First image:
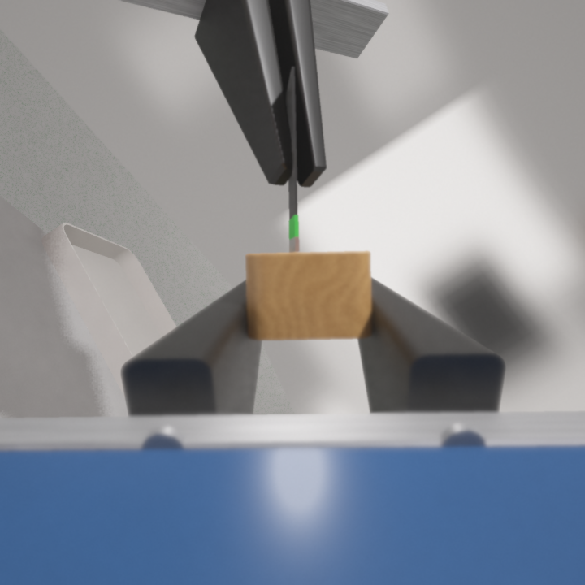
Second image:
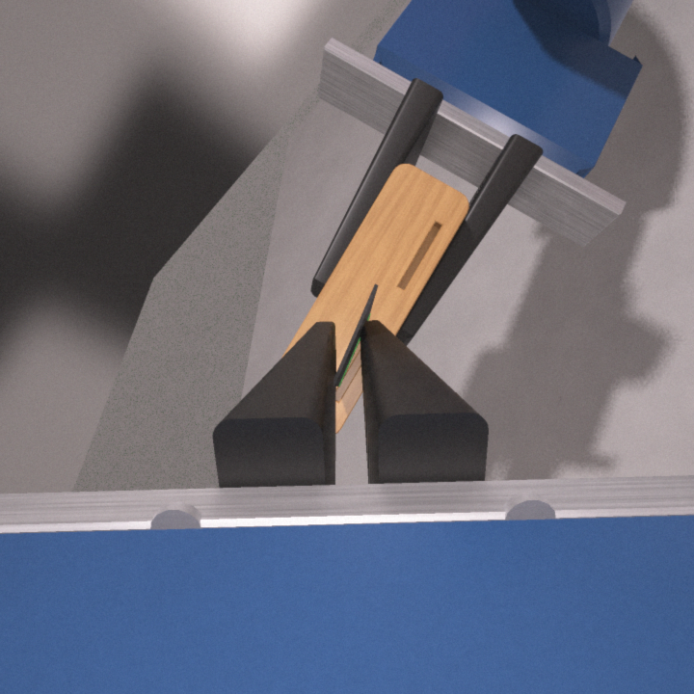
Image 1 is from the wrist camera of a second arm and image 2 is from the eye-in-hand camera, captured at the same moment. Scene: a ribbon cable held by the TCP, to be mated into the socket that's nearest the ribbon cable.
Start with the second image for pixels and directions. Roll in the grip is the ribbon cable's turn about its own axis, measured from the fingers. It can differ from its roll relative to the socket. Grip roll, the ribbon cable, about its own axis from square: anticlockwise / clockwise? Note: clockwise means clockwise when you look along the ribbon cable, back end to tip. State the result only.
clockwise
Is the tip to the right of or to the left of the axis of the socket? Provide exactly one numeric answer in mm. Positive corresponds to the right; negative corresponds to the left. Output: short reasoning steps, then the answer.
Tip at (352, 351), socket at (355, 366)
Gap along the axis ≈ 0.8 mm
Pushed straight in, it lands at (352, 351)
Its miss has a component of 2.1 px to the left
Scale that way ≈ 3.68 px/mm
Offset = 2.1 / 3.68 = 0.6 mm
Answer: -0.6
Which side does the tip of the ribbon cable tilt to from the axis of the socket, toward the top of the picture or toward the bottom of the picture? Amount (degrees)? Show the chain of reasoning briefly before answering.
Tip at (352, 351)
30 mm back along its center line: (353, 343)
If it were straight, that would be at (353, 343)
The difference has a component of 0.0 px toward the bottom of the picture
At about 4.62 px/mm, that's 0.0 / 4.62 = 0.0 mm
Its back end leans asin(0.0 / 30) = 0° that way
Answer: 0°
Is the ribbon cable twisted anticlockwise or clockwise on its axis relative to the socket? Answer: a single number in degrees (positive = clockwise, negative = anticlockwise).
-7
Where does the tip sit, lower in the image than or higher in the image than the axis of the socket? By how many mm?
higher, 4.0 mm
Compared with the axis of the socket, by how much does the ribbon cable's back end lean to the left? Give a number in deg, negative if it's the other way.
0
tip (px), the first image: (294, 252)
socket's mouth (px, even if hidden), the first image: (286, 255)
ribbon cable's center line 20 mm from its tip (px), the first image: (292, 183)
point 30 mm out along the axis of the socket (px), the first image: (283, 154)
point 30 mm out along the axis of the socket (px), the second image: (356, 361)
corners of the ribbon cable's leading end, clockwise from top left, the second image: (365, 317), (369, 318), (340, 386), (336, 385)
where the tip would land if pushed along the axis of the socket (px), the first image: (294, 254)
